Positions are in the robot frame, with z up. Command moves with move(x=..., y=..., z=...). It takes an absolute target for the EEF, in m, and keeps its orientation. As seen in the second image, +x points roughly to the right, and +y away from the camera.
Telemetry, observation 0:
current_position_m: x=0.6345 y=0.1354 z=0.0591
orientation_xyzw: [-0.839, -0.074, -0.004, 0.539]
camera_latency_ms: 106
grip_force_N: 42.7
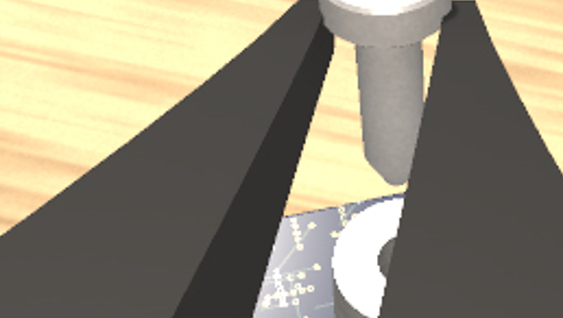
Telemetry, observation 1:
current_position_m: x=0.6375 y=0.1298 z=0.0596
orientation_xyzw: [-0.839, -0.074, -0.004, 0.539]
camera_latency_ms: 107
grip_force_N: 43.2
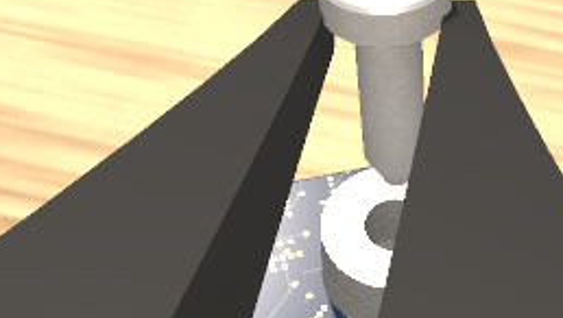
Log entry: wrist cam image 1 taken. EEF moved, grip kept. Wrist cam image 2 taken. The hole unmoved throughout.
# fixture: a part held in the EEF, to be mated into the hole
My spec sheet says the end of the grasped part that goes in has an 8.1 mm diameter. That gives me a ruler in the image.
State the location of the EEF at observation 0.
x=0.6345 y=0.1354 z=0.0591
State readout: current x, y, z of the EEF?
x=0.6375 y=0.1298 z=0.0596
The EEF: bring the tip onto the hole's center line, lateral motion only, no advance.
move(x=0.6375, y=0.1298, z=0.0596)
